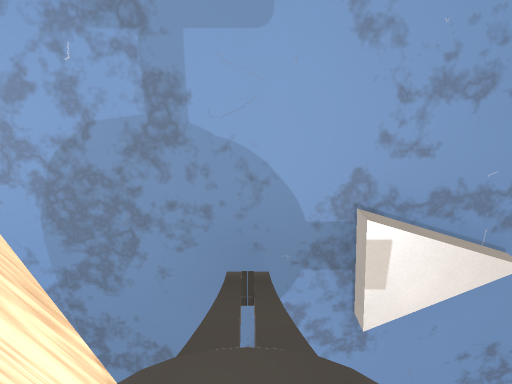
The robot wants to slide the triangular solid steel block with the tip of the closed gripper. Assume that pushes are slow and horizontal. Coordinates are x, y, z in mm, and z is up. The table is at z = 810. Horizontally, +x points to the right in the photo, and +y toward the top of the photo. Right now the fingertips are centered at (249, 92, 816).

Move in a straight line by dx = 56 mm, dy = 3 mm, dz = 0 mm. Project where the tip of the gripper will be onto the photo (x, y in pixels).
(376, 268)

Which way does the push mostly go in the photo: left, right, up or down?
right

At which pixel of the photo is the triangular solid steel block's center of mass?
(412, 267)

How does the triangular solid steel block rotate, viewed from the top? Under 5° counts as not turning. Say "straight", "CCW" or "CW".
straight

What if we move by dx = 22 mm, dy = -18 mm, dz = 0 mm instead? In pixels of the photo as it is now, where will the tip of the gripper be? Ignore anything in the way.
(295, 309)

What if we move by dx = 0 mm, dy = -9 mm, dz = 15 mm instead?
(247, 314)
